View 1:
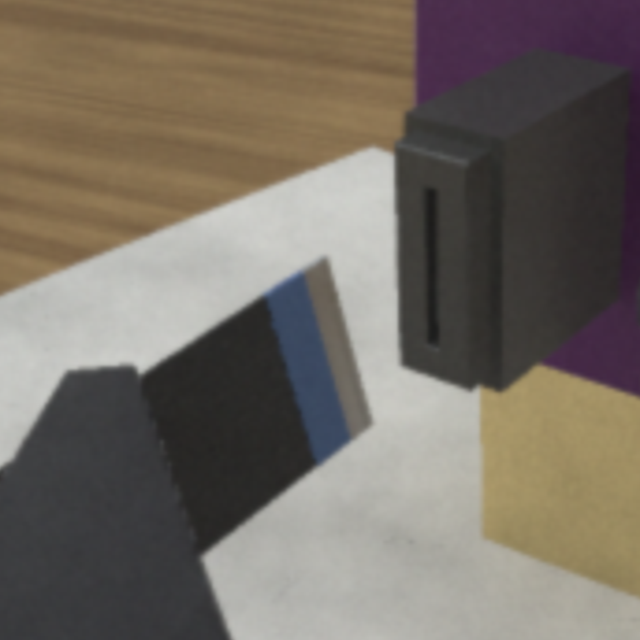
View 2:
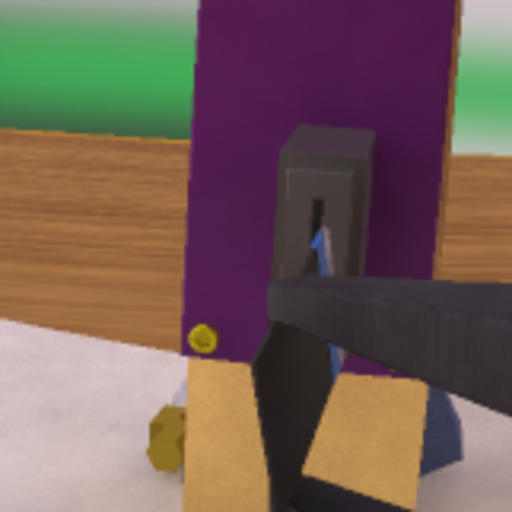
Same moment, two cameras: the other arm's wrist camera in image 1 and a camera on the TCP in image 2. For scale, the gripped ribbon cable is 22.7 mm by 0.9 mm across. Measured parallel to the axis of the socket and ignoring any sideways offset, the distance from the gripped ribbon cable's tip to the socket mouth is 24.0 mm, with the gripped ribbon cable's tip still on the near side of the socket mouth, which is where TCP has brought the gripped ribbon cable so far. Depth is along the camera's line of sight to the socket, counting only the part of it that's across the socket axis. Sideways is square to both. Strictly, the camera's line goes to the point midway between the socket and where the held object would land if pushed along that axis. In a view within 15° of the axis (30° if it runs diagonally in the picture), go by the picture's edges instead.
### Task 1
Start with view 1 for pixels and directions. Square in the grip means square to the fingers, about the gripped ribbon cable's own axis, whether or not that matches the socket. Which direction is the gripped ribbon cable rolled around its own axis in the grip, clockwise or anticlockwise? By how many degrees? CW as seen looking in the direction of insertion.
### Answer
5.6° anticlockwise

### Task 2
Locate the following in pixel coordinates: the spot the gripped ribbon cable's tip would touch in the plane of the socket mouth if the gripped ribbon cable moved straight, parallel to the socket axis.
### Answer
(463,265)

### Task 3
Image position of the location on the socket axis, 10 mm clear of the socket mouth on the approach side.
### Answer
(385,300)

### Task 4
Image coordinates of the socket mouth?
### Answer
(430,270)

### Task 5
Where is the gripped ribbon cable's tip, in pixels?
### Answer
(348,342)

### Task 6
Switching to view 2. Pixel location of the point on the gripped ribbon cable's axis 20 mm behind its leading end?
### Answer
(310,346)

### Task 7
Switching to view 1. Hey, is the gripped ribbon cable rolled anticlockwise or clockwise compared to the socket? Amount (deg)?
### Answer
10.3° anticlockwise

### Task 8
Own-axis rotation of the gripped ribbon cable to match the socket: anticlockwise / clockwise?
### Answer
clockwise

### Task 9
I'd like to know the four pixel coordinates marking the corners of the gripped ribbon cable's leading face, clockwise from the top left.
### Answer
(322,255), (328,256), (373,423), (368,422)

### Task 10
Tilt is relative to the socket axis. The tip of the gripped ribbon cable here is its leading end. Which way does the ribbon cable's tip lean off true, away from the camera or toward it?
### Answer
Toward

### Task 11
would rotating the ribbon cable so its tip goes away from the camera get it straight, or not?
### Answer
yes

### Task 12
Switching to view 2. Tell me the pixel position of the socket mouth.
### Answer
(313,263)

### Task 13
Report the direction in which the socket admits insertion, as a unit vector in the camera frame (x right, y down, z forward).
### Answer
[0.10, -0.06, 0.99]

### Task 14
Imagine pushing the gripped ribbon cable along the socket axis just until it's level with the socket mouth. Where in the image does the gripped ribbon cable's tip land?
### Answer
(344,253)

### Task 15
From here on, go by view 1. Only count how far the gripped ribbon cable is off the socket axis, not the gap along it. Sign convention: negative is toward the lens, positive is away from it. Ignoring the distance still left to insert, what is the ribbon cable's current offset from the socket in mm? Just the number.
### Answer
-5.4

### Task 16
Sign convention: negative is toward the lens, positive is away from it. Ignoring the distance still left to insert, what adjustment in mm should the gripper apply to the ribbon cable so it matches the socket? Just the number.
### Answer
5.4

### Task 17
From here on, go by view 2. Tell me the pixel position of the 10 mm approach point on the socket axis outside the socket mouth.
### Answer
(308,278)

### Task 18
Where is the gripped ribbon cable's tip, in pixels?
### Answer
(333,292)

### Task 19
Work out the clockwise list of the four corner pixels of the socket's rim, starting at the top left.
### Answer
(313,199), (323,200), (313,324), (305,324)

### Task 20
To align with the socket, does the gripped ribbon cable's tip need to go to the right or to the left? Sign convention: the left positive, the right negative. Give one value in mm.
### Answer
+4.6
